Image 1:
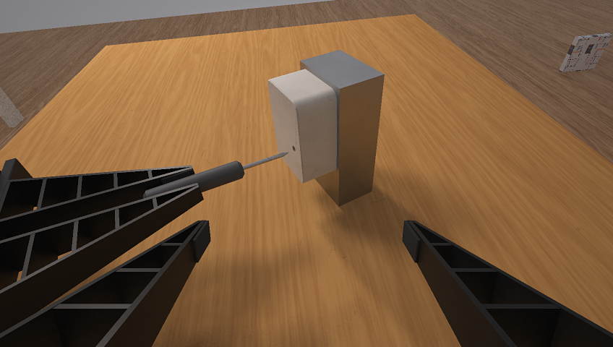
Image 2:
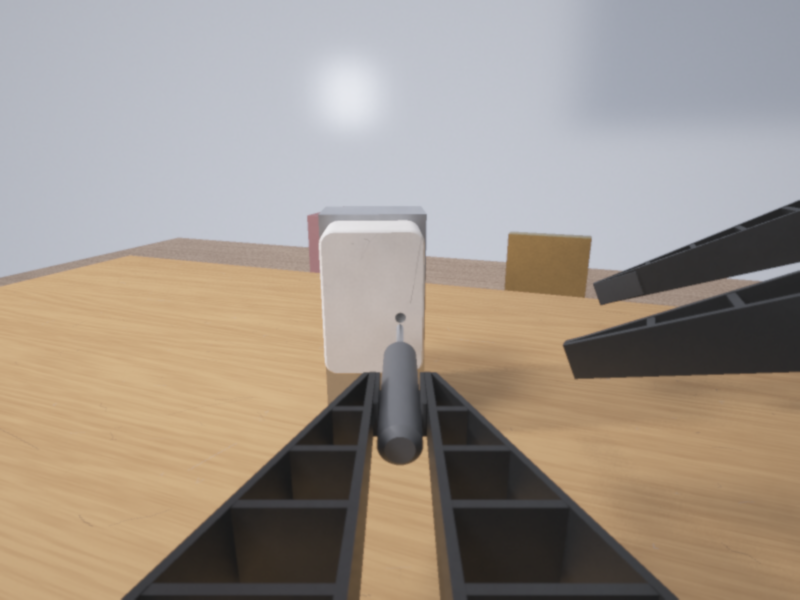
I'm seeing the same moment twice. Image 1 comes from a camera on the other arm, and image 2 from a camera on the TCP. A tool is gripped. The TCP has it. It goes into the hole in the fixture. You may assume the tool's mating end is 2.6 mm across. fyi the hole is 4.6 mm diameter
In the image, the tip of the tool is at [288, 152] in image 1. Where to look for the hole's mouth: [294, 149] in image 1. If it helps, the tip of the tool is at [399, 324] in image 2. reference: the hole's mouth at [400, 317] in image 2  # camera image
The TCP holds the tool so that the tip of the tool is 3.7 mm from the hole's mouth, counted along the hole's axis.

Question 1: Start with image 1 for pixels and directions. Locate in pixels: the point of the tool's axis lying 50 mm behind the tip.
[210, 179]

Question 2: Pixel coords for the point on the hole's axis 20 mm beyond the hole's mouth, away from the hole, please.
[264, 160]

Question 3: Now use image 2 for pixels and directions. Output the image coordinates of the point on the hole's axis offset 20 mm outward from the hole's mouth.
[402, 336]

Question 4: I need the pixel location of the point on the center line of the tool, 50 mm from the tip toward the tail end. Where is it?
[399, 380]

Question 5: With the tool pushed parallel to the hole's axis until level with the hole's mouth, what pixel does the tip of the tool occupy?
[399, 320]

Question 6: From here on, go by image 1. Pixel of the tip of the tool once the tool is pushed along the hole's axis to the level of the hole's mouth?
[294, 150]

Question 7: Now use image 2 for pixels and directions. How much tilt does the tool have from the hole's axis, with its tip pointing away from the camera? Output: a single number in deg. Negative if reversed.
1

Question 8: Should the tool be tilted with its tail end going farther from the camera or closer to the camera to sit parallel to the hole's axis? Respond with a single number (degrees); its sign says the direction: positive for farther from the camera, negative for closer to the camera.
1

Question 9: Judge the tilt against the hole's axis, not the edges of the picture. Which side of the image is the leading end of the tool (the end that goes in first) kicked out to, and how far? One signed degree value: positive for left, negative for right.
-2°

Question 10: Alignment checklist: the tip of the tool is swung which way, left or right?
right

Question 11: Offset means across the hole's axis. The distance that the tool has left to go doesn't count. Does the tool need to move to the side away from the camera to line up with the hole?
No

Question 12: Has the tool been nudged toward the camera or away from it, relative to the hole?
Away from it

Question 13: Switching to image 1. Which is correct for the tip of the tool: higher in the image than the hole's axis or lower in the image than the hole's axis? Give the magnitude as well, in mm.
Lower, 0.8 mm

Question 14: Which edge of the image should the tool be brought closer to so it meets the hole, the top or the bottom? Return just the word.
top

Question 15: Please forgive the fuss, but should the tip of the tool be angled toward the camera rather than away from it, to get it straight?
No

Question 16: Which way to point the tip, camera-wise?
Away from the camera.
